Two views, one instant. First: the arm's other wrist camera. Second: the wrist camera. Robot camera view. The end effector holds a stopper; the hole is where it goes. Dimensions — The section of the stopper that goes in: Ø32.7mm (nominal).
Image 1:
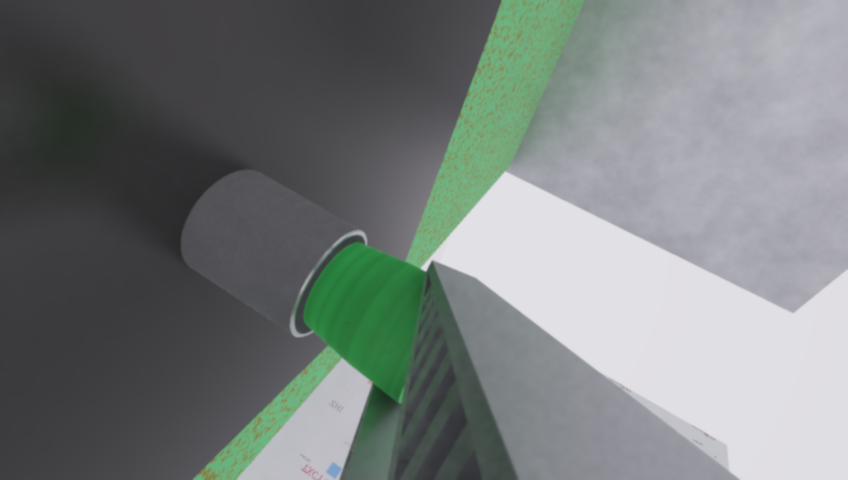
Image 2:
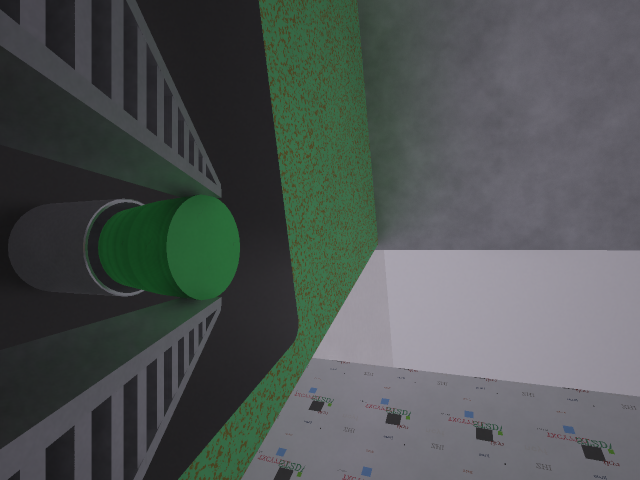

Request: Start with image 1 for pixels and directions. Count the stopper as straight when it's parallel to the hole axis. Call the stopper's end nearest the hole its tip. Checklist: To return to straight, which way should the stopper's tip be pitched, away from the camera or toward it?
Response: The tip should be pitched 2° toward the camera.
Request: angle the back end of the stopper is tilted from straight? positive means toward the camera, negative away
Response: +2°
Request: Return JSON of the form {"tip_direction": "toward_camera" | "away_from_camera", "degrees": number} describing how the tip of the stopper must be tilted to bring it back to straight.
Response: {"tip_direction": "toward_camera", "degrees": 2}
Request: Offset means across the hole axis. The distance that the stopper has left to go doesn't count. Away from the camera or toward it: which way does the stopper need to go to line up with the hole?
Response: toward
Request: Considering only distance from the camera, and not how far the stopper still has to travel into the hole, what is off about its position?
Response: It is too far from the camera
